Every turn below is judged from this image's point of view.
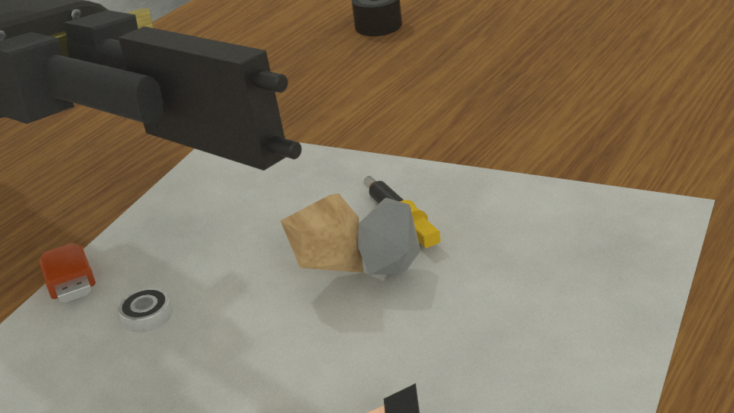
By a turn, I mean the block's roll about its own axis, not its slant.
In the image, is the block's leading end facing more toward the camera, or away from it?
Toward
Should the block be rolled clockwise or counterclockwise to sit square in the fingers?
Clockwise
